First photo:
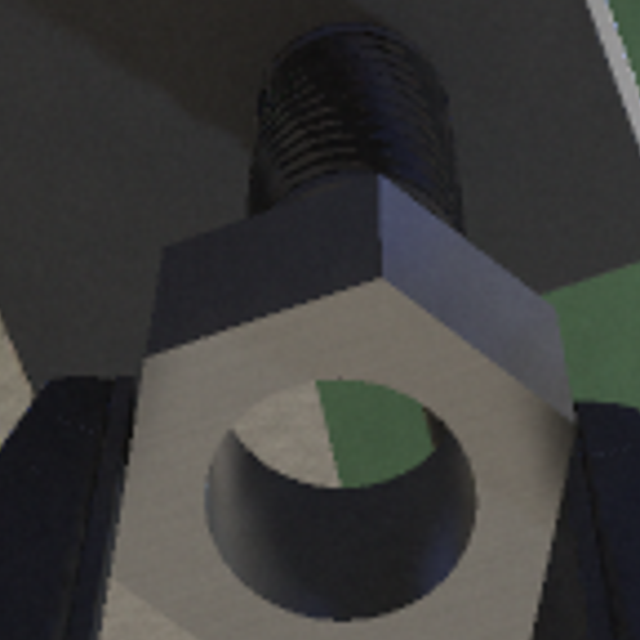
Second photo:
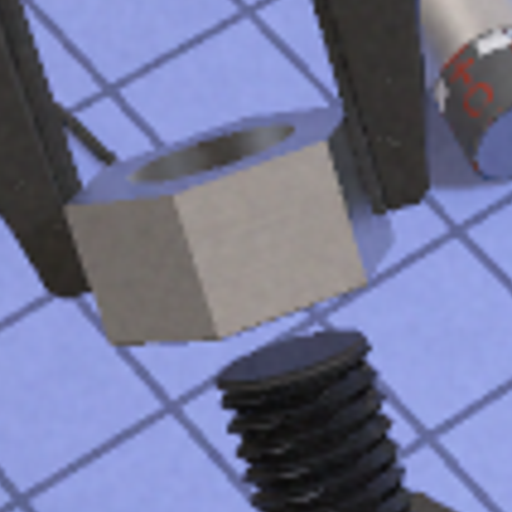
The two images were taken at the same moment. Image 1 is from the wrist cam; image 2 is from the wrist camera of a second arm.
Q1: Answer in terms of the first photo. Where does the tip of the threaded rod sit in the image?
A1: [355, 280]

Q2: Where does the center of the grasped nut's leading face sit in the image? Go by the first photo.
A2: [341, 377]

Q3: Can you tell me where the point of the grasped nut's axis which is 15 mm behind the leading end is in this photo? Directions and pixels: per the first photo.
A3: [340, 486]

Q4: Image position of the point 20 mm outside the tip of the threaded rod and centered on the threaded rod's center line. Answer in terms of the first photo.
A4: [358, 403]

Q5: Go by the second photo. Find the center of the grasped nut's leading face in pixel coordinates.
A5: [255, 294]

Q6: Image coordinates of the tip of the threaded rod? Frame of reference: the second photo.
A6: [288, 354]

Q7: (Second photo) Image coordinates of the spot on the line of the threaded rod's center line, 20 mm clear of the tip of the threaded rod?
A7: [240, 192]

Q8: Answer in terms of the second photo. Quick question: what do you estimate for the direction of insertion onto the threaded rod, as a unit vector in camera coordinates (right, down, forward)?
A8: [0.26, 0.89, 0.37]

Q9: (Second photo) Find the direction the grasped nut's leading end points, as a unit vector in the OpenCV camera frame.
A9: [0.27, 0.88, 0.40]

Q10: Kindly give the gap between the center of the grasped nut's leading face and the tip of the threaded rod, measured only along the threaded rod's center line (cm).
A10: 0.9 cm

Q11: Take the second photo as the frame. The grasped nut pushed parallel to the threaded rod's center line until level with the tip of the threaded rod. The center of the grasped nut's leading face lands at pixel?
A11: [276, 365]

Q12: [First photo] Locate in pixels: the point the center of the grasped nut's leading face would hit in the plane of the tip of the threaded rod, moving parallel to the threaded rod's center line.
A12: [340, 325]

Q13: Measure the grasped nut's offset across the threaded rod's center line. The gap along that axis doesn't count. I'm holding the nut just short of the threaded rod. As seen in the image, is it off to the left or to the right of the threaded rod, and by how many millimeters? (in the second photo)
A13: To the left, 2 mm

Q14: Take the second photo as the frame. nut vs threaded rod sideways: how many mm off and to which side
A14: 2 mm, left

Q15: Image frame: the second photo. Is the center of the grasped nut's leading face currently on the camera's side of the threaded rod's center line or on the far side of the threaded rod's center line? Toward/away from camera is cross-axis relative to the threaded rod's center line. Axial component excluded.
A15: camera's side

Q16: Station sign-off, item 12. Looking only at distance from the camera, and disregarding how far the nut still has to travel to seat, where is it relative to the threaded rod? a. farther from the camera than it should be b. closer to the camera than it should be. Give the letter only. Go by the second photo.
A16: b

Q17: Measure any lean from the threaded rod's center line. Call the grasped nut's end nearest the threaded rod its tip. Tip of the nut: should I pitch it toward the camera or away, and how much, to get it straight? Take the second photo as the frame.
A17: Toward, 2°

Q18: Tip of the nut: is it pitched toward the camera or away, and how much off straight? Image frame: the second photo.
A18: Away, 2°

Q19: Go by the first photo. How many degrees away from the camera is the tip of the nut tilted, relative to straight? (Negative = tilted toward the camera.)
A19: -2°

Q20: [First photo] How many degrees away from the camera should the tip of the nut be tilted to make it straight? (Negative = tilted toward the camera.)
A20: 2°
